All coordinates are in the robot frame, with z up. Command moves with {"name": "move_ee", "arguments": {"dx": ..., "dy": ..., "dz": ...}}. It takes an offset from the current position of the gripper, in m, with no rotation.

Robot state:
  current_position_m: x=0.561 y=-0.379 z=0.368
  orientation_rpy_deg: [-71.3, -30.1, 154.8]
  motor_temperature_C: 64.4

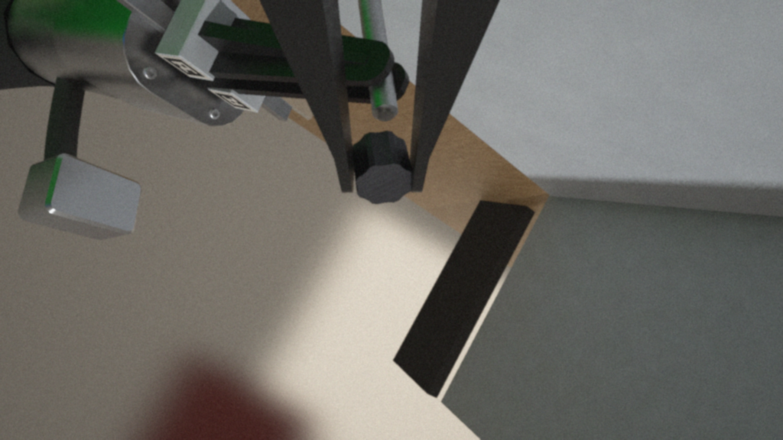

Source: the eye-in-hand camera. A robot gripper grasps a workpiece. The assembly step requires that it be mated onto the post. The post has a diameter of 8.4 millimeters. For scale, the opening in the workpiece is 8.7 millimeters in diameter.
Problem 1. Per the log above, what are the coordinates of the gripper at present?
x=0.561 y=-0.379 z=0.368
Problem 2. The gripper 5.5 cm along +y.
{"name": "move_ee", "arguments": {"dx": 0.000, "dy": 0.055, "dz": 0.000}}
